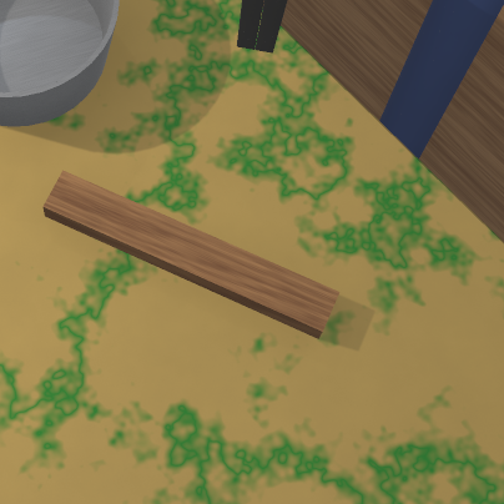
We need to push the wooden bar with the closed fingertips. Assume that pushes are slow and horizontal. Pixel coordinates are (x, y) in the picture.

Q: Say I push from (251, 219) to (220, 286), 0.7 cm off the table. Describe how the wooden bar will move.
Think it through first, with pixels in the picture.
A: In the picture, it goes mostly down.
The center of mass is at (188, 253).
The push's line passes right of the center of mass.
Pushing down, right of the center of mass, turns it clockwise.
Answer: It slides, and turns clockwise by about 20° (seen from above).
